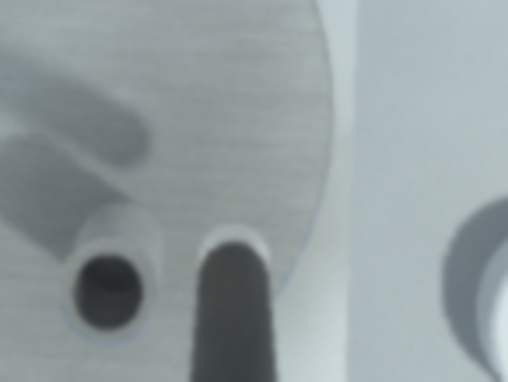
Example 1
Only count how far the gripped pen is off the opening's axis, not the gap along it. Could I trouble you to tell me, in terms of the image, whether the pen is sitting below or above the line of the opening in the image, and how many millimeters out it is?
Above, 5 mm
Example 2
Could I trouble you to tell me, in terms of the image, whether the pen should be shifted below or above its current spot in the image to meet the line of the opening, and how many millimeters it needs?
Below, 5 mm
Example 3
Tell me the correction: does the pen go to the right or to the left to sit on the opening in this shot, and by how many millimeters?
To the left, 17 millimeters
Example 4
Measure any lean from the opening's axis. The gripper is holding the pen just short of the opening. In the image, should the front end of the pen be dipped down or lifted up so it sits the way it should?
down
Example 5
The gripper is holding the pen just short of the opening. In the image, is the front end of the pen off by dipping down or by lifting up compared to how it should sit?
up
